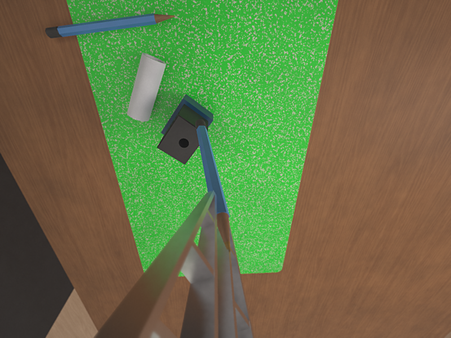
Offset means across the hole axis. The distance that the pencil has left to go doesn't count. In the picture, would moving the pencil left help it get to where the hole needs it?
Yes
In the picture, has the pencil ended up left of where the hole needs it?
No
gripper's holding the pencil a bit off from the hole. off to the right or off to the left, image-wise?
to the right
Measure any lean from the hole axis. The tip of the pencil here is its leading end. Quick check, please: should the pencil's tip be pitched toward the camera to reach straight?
No
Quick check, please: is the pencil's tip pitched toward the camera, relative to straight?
Yes
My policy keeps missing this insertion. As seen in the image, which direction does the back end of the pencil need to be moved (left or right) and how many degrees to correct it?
Left, 10 degrees
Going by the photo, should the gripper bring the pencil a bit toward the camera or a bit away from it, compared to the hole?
A bit away from the camera, 21 mm.
